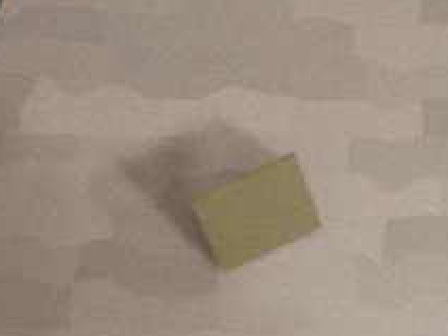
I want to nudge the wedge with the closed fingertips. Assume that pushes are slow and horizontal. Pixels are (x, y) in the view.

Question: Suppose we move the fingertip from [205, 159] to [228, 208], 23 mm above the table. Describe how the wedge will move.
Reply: It slides, and turns counterclockwise by about 35° (seen from above).

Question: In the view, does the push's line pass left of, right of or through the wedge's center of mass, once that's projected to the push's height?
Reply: Left of it

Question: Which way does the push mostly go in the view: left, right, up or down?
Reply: down
